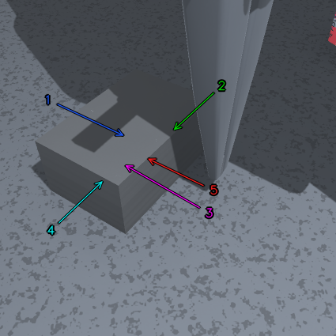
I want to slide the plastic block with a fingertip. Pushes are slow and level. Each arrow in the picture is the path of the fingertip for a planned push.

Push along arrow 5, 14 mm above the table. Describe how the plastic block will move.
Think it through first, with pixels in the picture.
The push goes from [203, 185] to [148, 159].
In the picture, it goes mostly left.
The center of mass is at [131, 144]. Projected to the push's height, it's at [131, 150].
The push's line passes through the center of mass.
Pushing left, through the center of mass, slides it with almost no turn.
Answer: It slides along with almost no turn.
